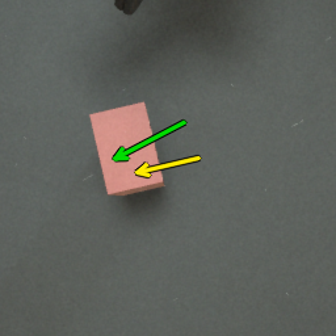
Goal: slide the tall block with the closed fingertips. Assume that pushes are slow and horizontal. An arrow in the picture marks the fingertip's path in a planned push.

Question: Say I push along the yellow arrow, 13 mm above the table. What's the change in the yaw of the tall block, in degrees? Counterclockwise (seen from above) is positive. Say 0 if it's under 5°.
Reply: -31
